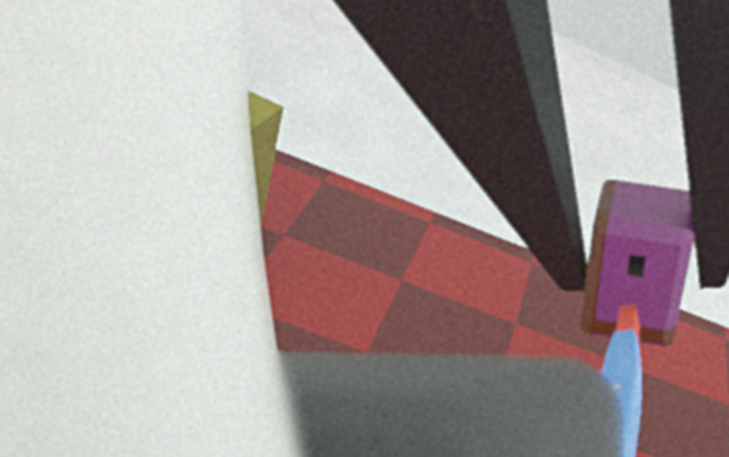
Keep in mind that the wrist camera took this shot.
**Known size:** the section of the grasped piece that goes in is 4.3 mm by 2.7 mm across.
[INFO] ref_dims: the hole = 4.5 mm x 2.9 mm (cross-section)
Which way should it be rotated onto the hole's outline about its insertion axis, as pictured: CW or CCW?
CW
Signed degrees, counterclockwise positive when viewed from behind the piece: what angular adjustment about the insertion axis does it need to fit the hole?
-18
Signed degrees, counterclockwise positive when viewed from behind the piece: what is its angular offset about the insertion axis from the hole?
+18
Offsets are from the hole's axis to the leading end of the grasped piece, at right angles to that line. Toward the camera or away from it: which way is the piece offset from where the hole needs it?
Away
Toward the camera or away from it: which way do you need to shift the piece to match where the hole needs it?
Toward
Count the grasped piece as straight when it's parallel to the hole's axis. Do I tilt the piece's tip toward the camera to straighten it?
Yes.
